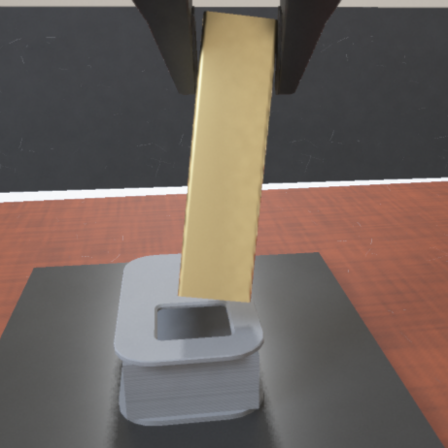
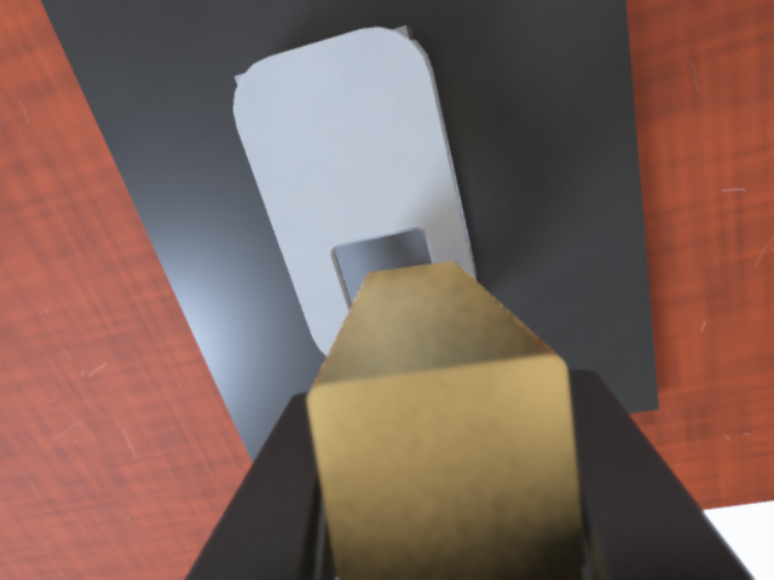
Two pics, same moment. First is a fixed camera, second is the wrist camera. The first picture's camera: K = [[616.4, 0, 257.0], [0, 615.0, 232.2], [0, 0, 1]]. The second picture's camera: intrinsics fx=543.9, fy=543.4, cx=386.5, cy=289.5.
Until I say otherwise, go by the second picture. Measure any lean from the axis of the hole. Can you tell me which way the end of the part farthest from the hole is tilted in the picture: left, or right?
Right
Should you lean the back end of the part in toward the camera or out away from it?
away
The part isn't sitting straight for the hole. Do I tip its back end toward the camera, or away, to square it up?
Away
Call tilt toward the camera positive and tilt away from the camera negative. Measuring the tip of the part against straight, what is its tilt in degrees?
-16.6°
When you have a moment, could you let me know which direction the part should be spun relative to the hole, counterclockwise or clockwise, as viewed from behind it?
Counterclockwise
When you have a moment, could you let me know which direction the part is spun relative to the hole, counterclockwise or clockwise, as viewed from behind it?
Clockwise
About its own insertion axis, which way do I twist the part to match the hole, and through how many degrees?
Counterclockwise, through 5.9 degrees.
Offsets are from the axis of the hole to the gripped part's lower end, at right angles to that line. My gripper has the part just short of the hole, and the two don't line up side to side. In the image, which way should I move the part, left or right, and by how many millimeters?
Left, 9.1 mm
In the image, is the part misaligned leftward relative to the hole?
No
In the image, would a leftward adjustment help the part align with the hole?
Yes
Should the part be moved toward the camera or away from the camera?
toward the camera
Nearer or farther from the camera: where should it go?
nearer
